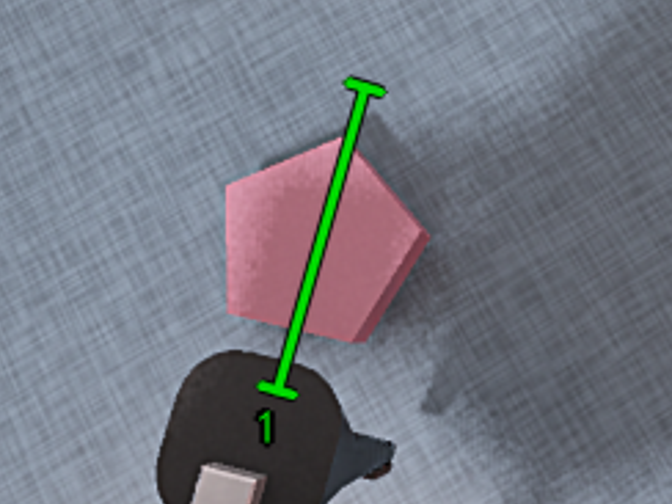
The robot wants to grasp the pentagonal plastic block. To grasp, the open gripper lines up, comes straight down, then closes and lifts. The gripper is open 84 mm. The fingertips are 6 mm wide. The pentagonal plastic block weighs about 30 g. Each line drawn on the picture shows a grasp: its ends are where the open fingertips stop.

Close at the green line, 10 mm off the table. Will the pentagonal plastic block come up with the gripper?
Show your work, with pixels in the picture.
Open fingertips: (277, 390) and (365, 87)
Way in: clear.
The fingers overlap it by 8 mm from their tips.
Width at the pads: 51 mm
Once gripped, the pads press on it head-on.
Weight: about 30 g
Center of mass: (321, 243), 3 mm horizontally from the middle of where it's gripped
The pads can hold that.
Answer: Yes.
